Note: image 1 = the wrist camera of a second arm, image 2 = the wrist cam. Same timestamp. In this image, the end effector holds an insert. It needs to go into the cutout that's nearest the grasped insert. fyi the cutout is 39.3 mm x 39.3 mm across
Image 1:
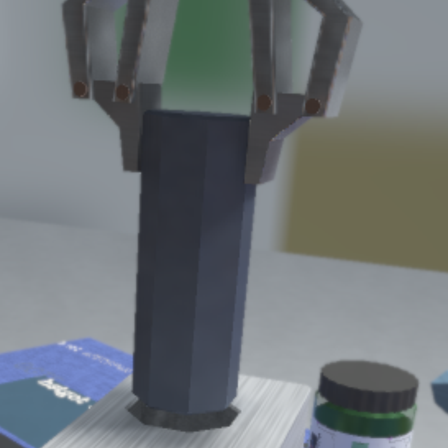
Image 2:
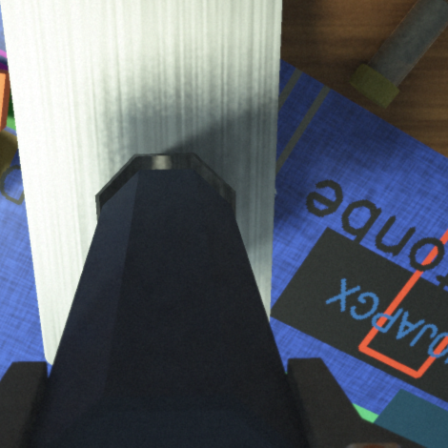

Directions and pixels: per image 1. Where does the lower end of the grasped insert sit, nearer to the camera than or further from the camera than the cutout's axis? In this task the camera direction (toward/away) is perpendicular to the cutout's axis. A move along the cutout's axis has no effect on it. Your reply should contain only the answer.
Further
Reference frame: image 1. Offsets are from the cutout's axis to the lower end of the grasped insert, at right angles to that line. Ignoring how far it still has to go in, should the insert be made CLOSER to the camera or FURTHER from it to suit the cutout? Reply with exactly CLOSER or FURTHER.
CLOSER
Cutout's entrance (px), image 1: (183, 409)
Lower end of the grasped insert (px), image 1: (184, 397)
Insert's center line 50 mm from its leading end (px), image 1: (193, 264)
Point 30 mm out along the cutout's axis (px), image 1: (188, 332)
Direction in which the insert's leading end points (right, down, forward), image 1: [-0.06, 0.92, 0.39]
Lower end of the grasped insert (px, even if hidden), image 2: (167, 229)
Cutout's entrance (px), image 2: (166, 220)
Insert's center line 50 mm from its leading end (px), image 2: (167, 317)
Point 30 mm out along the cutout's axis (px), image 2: (166, 263)
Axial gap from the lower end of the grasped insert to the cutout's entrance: 0.0047 m
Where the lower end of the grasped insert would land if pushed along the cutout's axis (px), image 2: (167, 223)
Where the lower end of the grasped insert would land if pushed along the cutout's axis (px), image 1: (183, 408)
